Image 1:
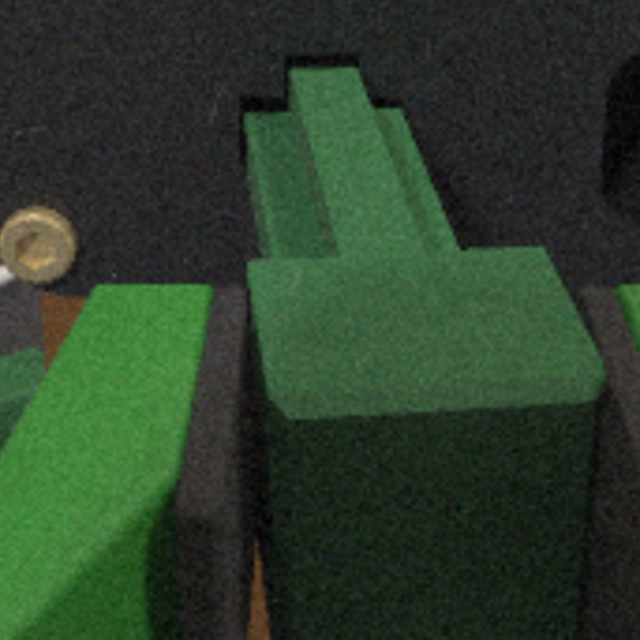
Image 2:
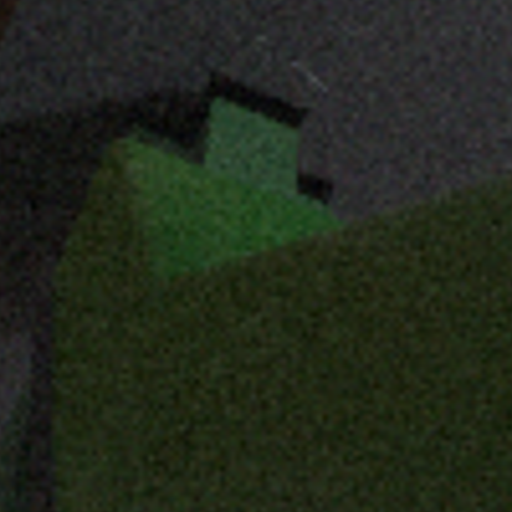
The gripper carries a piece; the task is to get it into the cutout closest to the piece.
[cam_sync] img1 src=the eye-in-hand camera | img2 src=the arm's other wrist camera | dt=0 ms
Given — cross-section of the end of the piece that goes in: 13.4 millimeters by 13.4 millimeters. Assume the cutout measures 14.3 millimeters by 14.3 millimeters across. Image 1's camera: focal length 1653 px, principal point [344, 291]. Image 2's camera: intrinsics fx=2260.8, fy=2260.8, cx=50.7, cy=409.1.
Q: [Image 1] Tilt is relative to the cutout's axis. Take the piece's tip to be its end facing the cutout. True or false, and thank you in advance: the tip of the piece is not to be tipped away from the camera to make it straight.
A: False
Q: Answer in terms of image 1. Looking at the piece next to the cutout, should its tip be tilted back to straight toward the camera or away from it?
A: Its tip should be tilted back away from the camera.
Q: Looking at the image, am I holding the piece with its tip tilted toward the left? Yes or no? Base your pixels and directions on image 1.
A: Yes
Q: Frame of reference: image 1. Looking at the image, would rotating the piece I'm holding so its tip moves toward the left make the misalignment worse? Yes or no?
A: Yes
